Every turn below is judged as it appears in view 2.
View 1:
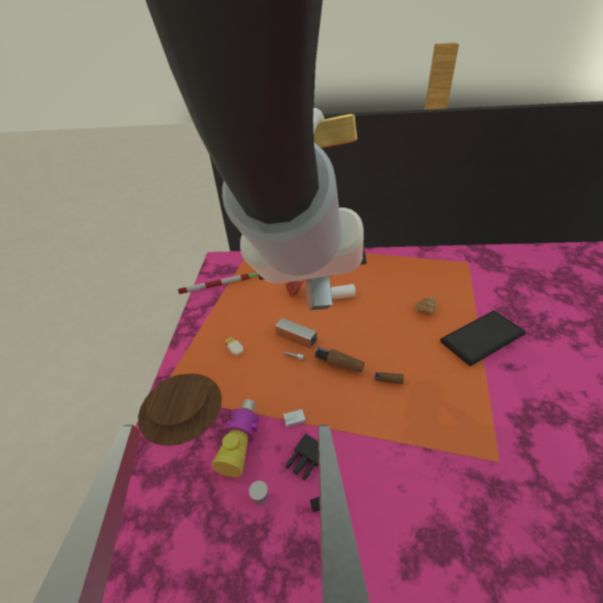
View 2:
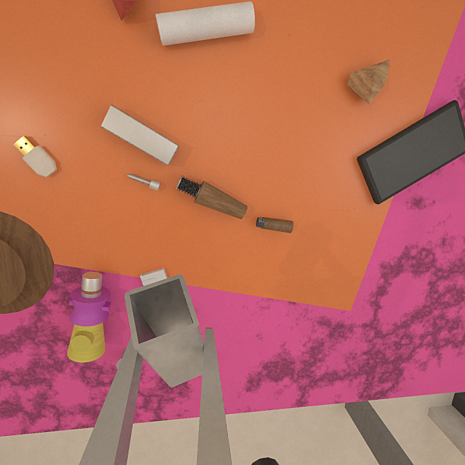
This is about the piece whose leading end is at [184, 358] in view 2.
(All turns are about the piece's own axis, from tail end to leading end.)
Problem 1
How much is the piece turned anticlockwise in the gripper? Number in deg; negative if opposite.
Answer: +22
